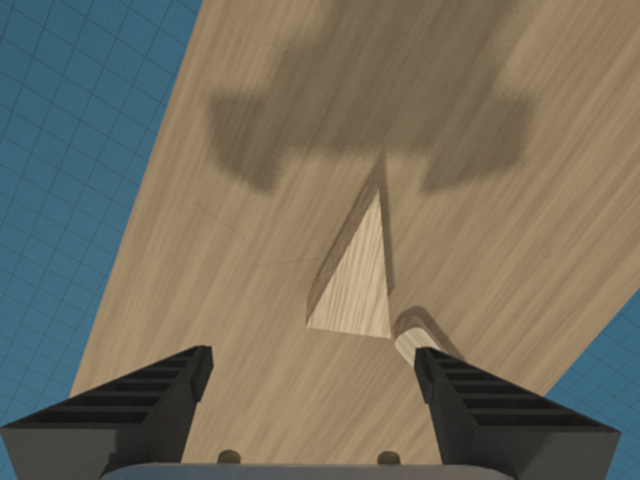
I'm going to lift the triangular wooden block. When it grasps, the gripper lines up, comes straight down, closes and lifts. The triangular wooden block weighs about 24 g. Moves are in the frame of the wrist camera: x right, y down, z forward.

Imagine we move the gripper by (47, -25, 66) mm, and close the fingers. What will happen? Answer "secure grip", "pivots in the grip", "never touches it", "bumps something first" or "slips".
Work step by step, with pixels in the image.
Open fingertips: (340, 269) and (477, 269)
Their height above the table: 6 mm
Way in: a finger hits the triangular wooden block at (338, 296).
Answer: bumps something first

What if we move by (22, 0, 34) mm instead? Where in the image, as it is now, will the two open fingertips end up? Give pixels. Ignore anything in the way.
(285, 333) and (446, 334)

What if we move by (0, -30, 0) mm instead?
(213, 268) and (414, 269)

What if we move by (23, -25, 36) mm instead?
(288, 273) and (447, 274)

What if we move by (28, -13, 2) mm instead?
(293, 317) and (491, 318)

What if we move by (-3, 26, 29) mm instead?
(225, 399) and (391, 400)

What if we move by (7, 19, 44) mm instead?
(254, 369) and (406, 370)

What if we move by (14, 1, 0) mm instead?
(254, 357) and (455, 358)
